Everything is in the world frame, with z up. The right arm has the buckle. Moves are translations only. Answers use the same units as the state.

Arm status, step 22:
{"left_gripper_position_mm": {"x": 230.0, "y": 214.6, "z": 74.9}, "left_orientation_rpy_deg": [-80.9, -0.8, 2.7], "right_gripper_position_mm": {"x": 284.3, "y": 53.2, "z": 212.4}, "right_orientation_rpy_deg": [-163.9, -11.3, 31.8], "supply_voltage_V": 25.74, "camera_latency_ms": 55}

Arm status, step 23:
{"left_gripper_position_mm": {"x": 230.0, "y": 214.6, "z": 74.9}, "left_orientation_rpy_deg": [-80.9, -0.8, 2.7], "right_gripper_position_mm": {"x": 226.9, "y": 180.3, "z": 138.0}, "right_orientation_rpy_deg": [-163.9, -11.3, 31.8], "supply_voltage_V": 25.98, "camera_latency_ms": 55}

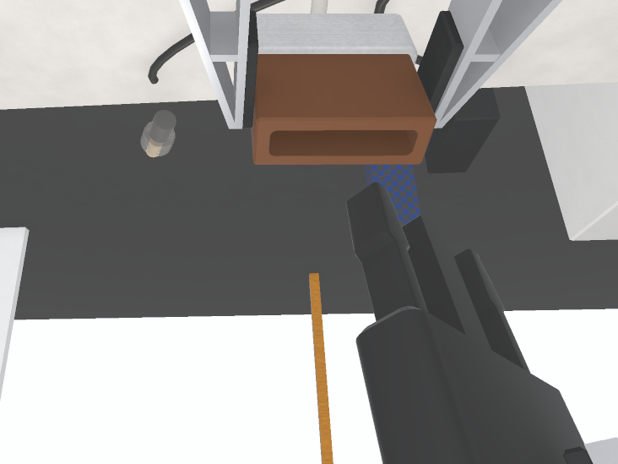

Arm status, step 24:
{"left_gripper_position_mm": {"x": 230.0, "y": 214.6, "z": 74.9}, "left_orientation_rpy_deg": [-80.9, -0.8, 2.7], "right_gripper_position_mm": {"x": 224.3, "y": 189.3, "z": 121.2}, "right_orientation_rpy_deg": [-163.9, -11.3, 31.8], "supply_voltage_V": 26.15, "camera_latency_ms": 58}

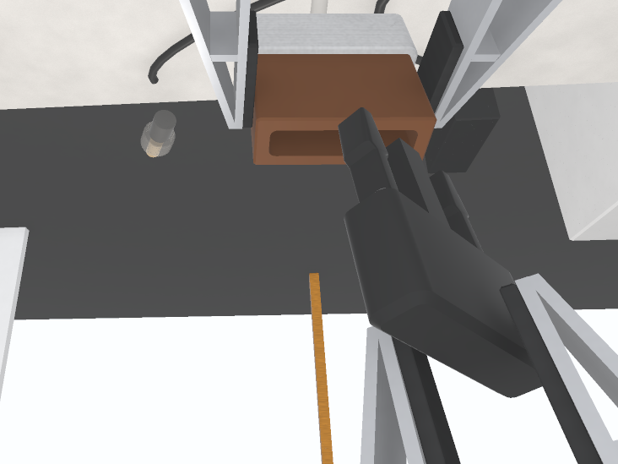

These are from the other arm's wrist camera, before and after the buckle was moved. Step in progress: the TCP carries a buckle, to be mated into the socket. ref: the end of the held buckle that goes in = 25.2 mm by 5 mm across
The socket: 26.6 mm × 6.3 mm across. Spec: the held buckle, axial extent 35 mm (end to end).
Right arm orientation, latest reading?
[-163.9, -11.3, 31.8]
